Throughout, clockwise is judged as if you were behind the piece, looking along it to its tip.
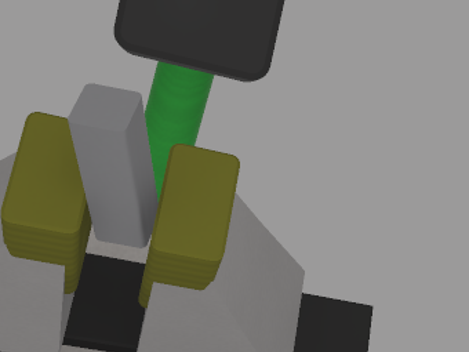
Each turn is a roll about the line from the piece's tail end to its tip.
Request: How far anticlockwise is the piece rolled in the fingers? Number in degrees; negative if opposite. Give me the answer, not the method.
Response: +9
